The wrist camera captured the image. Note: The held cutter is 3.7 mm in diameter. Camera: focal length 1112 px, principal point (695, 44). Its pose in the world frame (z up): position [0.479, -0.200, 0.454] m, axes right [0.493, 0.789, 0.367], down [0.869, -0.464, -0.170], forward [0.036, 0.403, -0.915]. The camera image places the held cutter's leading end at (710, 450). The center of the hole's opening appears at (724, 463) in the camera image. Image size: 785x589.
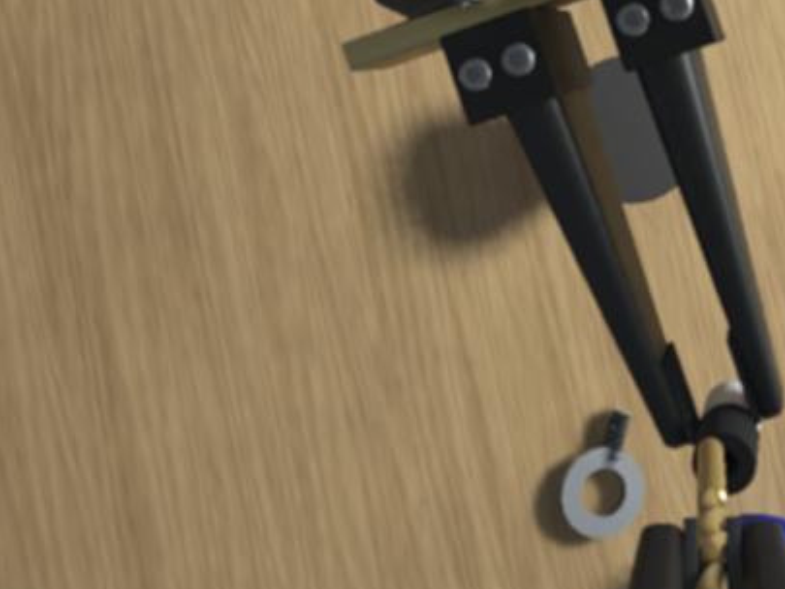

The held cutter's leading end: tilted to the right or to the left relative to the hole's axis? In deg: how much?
3° left
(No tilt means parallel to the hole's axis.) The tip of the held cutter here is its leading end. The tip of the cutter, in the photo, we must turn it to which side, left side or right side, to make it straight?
right
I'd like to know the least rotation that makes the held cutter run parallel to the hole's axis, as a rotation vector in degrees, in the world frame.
[7, 2, 2]
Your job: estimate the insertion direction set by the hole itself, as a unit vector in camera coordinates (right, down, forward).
[0.08, 0.01, 1.00]
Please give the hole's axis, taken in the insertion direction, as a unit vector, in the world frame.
[0.09, 0.46, -0.88]
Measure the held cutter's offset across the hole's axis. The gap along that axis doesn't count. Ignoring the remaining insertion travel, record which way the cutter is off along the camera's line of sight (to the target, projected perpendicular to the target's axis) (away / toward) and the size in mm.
Toward, 12.6 mm
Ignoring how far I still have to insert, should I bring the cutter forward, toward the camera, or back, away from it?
I should bring it back.
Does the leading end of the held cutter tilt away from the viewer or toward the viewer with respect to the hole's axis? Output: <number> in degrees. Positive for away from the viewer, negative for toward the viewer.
+7
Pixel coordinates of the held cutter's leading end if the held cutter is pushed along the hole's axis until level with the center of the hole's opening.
(721, 390)
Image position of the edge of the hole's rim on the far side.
(721, 477)
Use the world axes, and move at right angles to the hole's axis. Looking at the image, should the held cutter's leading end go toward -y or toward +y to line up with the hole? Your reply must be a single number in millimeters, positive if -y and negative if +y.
+5.7
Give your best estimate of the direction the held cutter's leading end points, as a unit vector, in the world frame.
[0.14, 0.35, -0.93]
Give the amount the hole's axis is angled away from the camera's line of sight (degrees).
20
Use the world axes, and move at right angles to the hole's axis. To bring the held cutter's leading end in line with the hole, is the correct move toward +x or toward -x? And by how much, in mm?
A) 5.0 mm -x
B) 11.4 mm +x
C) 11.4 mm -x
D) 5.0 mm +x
B
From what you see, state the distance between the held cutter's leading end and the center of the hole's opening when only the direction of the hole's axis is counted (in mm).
30.1
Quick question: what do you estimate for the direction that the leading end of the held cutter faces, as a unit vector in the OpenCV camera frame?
[0.01, 0.12, 0.99]
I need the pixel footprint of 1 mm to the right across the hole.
5.7
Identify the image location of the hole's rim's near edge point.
(726, 450)
